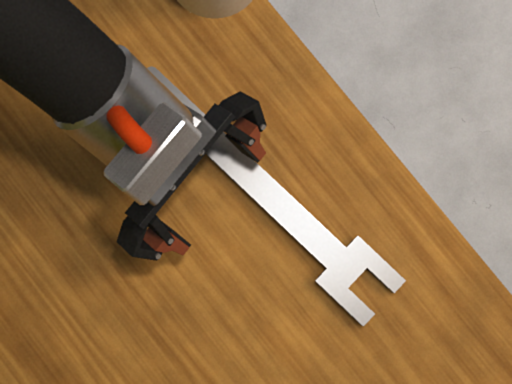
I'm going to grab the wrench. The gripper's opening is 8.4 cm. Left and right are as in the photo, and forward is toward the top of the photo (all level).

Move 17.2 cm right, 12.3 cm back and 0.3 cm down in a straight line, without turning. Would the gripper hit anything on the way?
No
